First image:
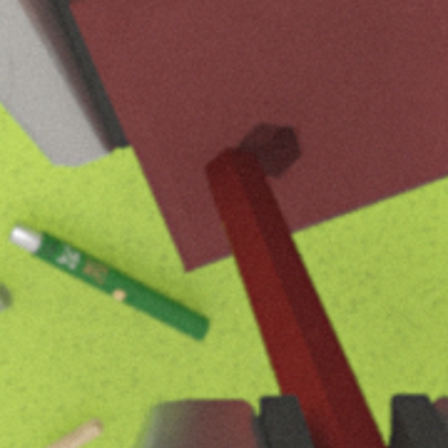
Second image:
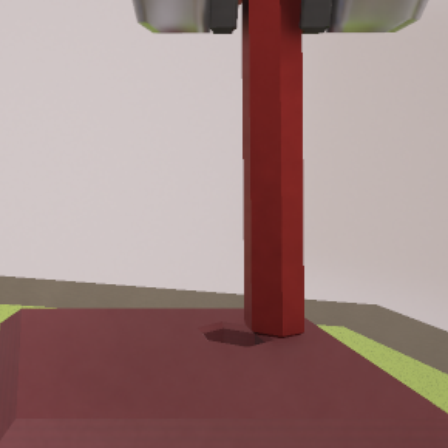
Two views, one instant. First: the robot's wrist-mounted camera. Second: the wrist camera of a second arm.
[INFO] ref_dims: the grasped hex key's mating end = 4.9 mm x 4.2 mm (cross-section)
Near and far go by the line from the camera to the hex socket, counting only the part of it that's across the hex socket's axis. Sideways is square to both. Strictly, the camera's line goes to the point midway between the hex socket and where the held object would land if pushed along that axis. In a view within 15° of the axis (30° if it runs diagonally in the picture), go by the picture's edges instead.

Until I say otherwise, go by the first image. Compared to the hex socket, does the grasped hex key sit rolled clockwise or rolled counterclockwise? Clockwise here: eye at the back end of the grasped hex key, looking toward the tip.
Clockwise
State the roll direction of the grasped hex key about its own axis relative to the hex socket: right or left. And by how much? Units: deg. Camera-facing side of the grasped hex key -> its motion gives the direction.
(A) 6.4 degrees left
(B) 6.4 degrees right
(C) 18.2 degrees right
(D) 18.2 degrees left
B
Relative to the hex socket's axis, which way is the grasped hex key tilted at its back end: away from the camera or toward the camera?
Away
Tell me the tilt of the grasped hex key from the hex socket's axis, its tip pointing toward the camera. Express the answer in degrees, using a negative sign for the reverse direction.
+2.2
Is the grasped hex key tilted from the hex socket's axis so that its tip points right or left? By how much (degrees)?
Left, 1.0 degrees
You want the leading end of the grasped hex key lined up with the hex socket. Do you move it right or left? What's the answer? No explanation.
Right
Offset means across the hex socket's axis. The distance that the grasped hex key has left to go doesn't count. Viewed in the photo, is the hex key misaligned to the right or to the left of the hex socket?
Left
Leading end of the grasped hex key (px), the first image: x=232, y=170
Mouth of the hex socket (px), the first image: x=271, y=154
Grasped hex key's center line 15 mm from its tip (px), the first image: x=282, y=298
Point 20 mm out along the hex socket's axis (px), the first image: x=348, y=326
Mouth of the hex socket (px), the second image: x=234, y=333
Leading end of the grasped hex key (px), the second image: x=273, y=330
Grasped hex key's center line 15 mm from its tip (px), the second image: x=272, y=155
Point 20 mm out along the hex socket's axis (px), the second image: x=239, y=98
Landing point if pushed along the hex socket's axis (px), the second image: x=273, y=333
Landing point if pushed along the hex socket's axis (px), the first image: x=231, y=169
